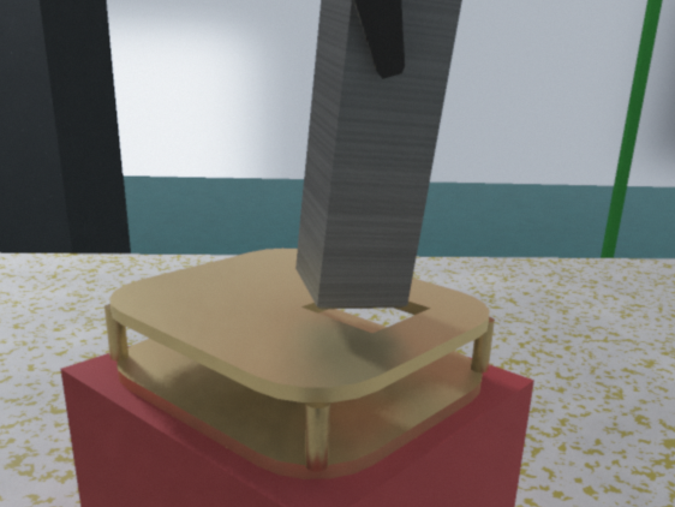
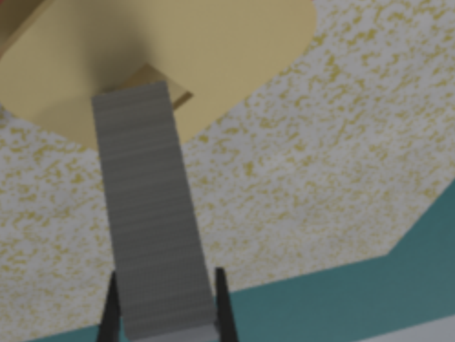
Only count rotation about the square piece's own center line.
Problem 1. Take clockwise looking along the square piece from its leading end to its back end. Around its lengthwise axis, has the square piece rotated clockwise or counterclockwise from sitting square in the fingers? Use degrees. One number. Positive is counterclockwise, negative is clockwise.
-6
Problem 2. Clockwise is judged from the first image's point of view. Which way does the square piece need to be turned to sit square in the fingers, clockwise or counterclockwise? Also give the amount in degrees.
Clockwise, 6 deg
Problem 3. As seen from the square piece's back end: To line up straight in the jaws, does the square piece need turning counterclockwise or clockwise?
Clockwise
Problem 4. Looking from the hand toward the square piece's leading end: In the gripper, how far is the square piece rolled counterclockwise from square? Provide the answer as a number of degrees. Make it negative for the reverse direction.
6
